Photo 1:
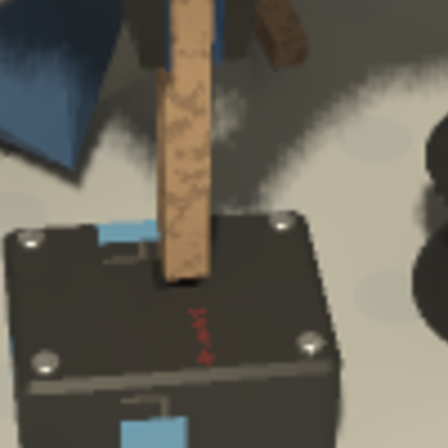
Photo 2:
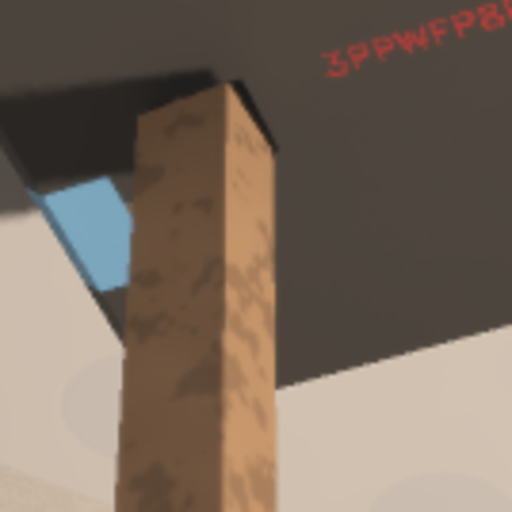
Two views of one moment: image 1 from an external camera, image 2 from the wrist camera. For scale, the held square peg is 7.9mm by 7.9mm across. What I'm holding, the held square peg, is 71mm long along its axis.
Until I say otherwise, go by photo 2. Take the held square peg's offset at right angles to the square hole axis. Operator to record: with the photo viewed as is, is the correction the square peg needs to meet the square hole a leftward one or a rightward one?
Rightward
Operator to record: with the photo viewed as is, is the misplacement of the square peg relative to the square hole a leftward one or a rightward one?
Leftward
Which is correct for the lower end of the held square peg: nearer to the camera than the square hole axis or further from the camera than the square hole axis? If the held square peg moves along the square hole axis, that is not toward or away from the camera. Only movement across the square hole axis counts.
nearer
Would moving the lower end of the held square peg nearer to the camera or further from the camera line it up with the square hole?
further
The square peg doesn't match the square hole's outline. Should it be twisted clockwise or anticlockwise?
clockwise
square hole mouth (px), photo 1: (174, 272)
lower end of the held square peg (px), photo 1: (182, 265)
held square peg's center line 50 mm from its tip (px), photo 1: (184, 37)
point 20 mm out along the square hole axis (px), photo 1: (175, 186)
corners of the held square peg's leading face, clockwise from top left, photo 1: (158, 254), (199, 249), (208, 276), (166, 281)
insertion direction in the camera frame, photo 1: [-0.03, 0.68, 0.73]
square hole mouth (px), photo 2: (213, 130)
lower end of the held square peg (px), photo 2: (205, 131)
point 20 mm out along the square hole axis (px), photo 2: (209, 318)
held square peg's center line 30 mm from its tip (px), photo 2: (198, 434)
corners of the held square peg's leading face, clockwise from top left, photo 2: (138, 114), (227, 79), (272, 147), (184, 180)
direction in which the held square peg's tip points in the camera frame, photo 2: [0.02, -0.51, 0.86]
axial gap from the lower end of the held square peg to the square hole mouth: 2 mm
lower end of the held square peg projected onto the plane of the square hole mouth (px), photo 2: (205, 116)
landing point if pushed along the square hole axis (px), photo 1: (182, 271)
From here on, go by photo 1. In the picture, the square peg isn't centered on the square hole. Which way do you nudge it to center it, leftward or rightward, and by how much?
Leftward, 1 mm
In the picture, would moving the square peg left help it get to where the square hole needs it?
Yes
